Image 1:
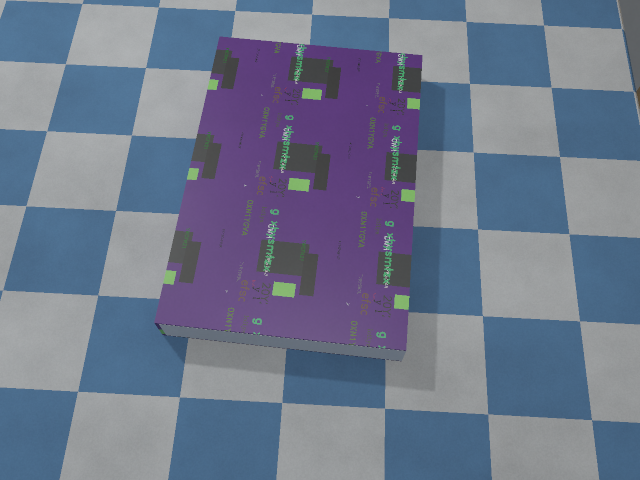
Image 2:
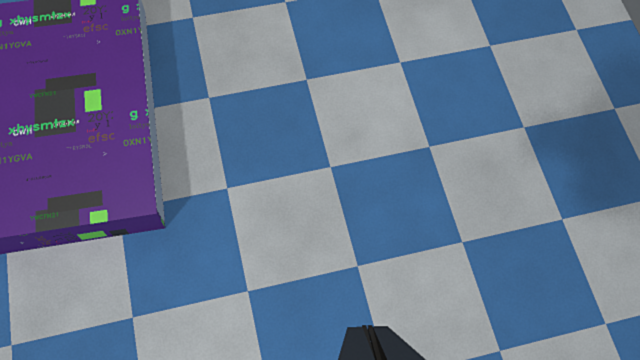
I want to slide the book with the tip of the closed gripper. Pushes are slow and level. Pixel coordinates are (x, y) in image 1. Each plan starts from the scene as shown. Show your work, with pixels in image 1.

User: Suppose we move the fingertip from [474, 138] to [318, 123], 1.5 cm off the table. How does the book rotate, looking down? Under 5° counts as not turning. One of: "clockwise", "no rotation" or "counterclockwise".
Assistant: Center of mass: [302, 184]
Looking along the push, its line passes 3.8 cm right of the center of mass.
Pushing on the right turns it counterclockwise.
Answer: counterclockwise

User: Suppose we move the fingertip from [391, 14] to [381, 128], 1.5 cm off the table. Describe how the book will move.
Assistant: Center of mass: [302, 184]
Looking along the push, its line passes 4.1 cm left of the center of mass.
Pushing on the left turns it clockwise.
Answer: It slides, and turns clockwise by about 10° (seen from above).
